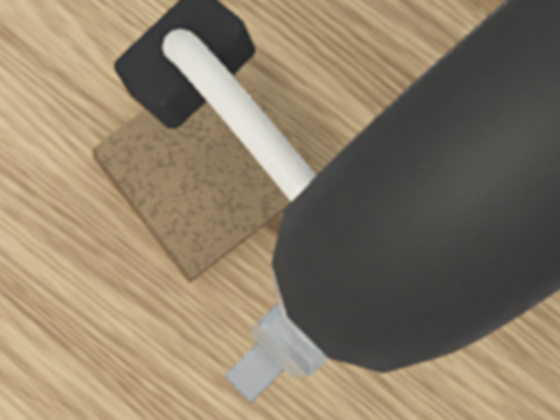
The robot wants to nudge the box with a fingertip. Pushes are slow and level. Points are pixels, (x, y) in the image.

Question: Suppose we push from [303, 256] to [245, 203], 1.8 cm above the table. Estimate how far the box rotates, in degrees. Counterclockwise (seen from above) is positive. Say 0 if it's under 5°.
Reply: 0
